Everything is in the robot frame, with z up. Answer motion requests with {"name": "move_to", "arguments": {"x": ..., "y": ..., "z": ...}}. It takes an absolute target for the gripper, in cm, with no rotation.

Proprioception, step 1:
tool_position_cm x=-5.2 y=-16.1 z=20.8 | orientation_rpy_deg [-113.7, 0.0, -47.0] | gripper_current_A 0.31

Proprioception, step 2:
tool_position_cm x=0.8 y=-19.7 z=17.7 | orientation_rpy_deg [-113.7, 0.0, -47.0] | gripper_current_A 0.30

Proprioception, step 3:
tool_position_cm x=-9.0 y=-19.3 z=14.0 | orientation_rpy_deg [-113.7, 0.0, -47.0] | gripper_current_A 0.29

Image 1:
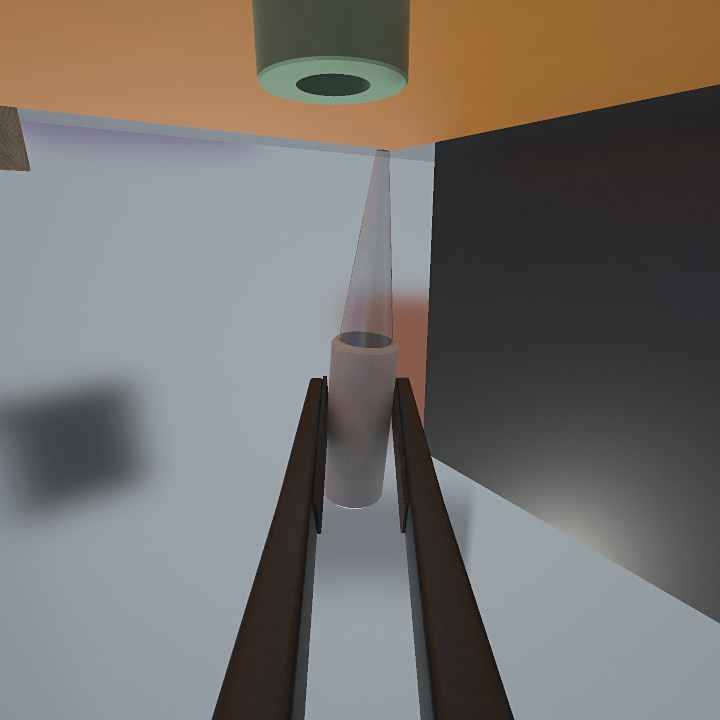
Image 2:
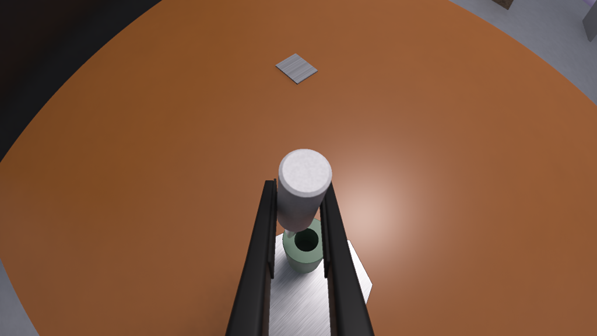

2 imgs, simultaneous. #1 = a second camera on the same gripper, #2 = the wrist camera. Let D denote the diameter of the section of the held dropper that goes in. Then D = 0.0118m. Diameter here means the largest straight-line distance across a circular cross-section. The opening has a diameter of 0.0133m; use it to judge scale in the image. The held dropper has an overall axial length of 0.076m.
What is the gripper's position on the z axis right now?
14.0 cm
